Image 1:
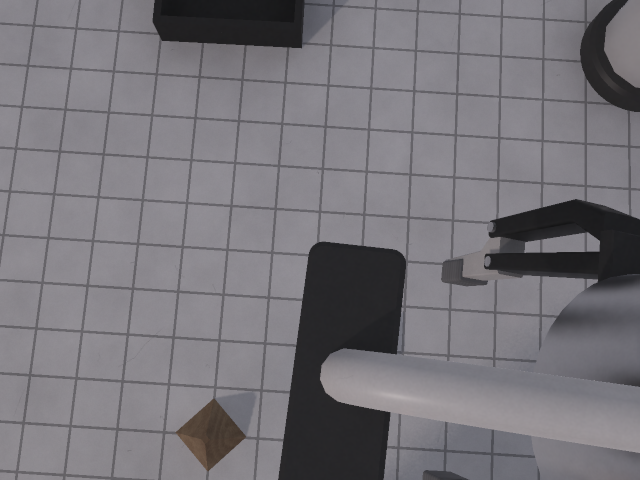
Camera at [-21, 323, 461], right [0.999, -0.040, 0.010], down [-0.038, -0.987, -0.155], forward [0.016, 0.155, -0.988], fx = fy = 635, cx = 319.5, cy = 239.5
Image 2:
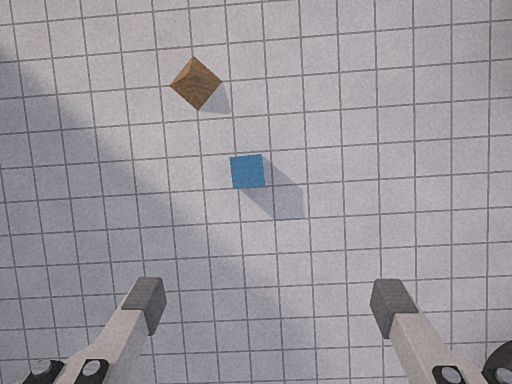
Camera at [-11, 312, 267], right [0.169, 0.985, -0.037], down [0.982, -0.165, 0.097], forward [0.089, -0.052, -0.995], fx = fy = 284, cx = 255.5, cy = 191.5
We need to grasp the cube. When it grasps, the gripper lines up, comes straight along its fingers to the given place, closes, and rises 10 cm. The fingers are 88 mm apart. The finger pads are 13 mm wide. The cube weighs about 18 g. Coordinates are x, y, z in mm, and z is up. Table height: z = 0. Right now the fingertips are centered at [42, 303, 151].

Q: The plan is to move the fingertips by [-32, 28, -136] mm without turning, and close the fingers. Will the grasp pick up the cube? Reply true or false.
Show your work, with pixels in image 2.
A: Open fingertips: [242, 184] and [341, 184]
Their height above the table: 15 mm
Way in: a finger hits the cube at [233, 189].
Answer: false
